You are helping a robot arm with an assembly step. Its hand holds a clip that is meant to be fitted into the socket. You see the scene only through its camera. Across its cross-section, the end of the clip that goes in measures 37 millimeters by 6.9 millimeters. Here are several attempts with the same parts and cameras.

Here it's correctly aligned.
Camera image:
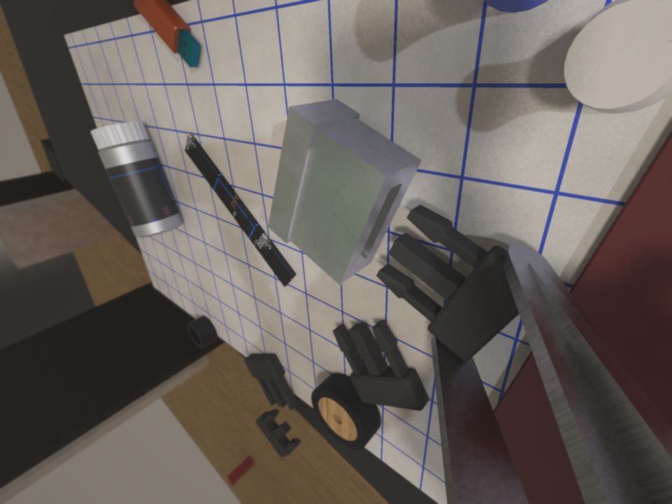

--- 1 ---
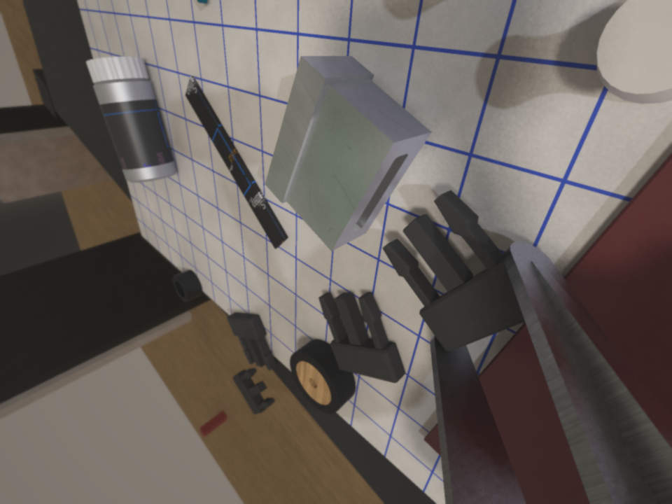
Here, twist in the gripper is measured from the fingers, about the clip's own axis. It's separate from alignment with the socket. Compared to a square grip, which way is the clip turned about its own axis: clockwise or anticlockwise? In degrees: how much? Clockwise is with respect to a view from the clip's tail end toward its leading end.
1° clockwise

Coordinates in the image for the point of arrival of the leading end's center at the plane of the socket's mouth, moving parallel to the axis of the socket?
[382, 191]

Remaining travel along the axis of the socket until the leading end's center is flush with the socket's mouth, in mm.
16 mm

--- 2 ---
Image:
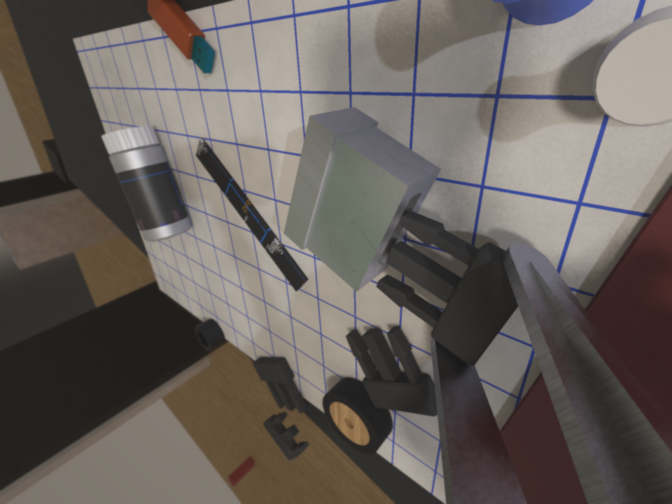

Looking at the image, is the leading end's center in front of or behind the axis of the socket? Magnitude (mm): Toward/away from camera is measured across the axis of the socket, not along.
0 mm

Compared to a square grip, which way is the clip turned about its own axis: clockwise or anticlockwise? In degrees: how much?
3° clockwise

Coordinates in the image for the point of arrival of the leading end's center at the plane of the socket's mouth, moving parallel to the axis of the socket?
[386, 246]

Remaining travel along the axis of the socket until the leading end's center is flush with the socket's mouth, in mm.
3 mm
